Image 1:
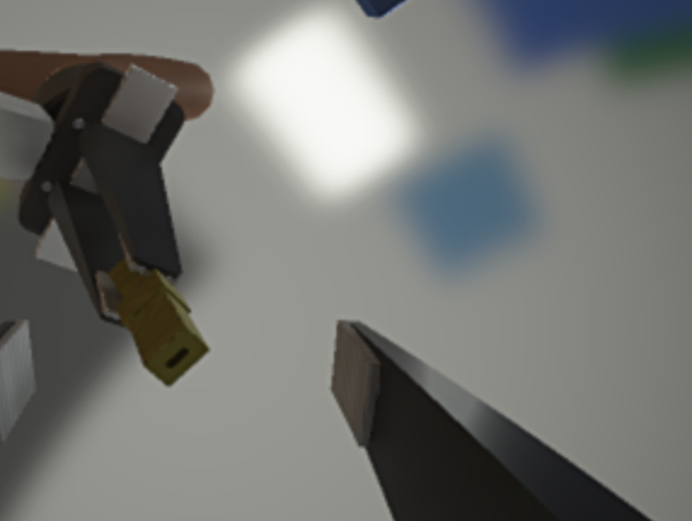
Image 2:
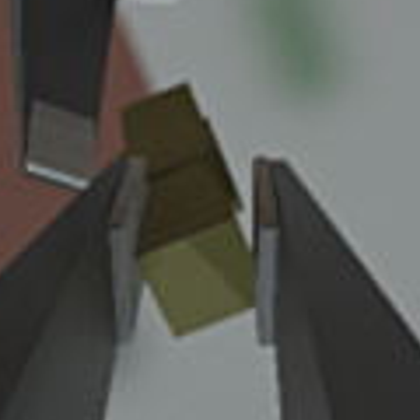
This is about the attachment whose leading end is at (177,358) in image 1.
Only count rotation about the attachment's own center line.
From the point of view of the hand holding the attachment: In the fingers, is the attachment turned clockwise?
no
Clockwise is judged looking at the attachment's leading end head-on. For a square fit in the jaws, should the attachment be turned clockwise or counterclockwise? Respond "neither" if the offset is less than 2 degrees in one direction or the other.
counterclockwise
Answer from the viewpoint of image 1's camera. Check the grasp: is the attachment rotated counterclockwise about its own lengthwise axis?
no
